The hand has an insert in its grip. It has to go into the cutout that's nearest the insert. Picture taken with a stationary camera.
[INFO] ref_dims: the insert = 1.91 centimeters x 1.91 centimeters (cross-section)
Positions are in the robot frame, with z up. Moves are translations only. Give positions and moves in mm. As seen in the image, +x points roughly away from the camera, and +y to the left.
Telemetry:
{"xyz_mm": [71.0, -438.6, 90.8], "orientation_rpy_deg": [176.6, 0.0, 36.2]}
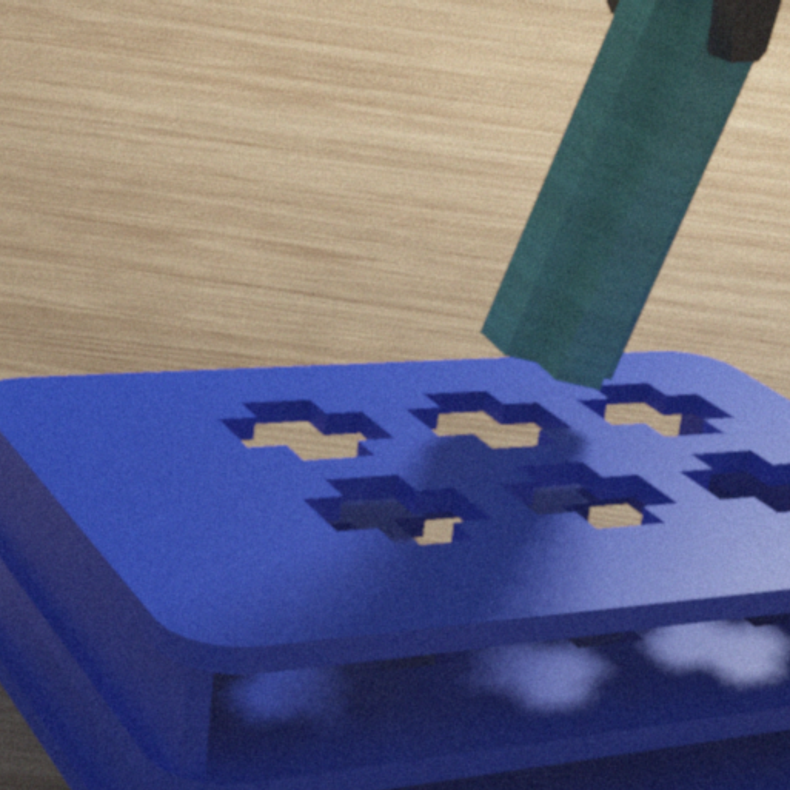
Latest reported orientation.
[176.6, 0.0, 36.2]

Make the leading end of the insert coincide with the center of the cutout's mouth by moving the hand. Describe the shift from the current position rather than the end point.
[-4.4, 6.5, -9.2]
